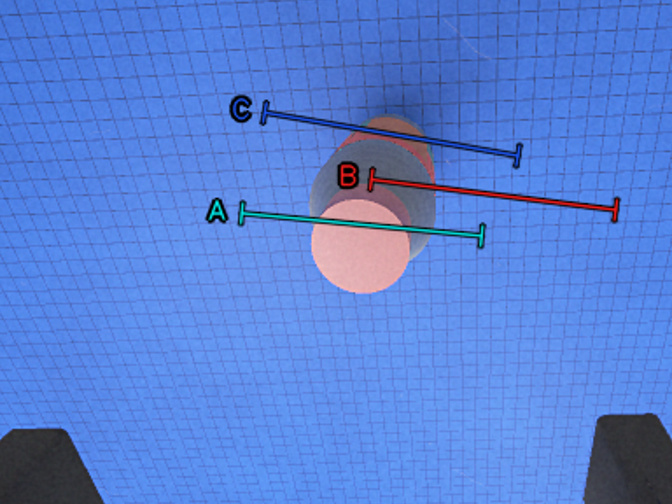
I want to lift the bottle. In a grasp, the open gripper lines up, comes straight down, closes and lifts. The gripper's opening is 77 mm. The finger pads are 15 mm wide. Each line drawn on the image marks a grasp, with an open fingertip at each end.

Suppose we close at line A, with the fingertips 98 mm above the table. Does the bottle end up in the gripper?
Yes.
